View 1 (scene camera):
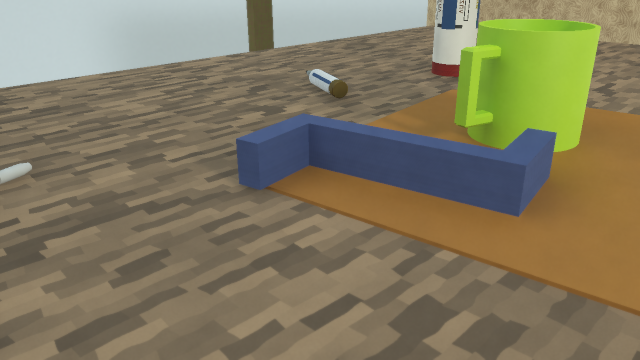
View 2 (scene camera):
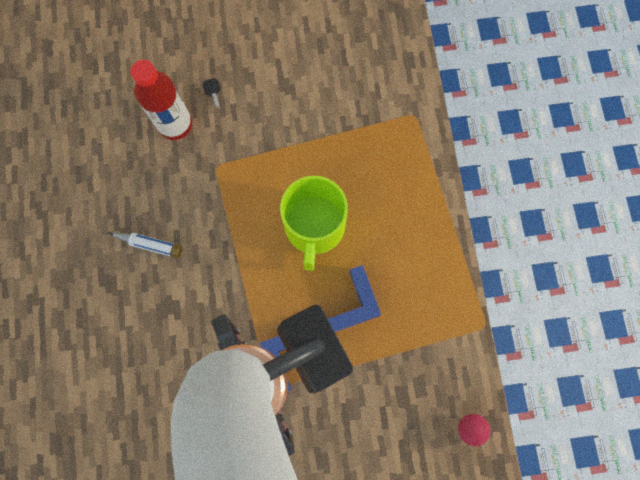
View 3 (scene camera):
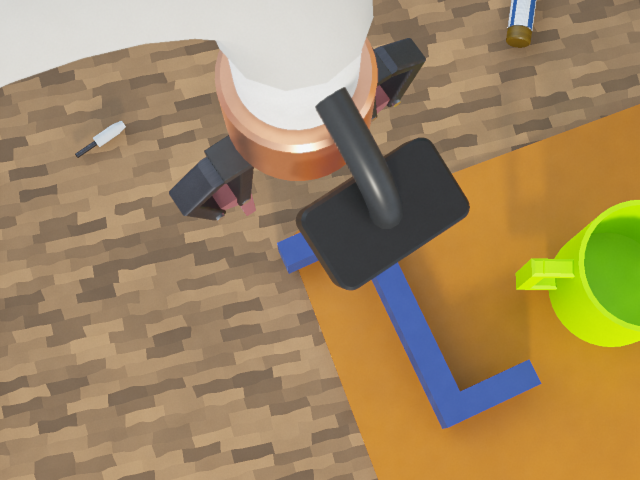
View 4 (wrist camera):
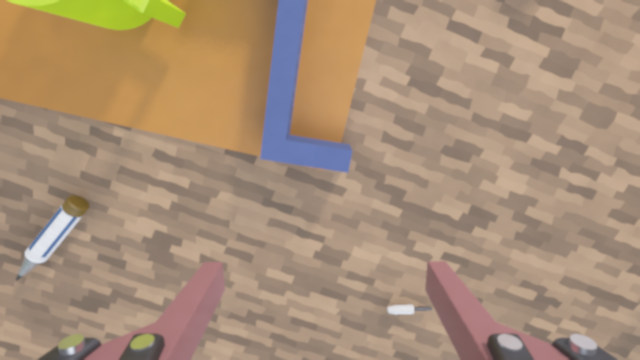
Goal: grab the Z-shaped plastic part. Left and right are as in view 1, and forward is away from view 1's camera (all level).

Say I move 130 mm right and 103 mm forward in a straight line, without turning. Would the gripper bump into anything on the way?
No
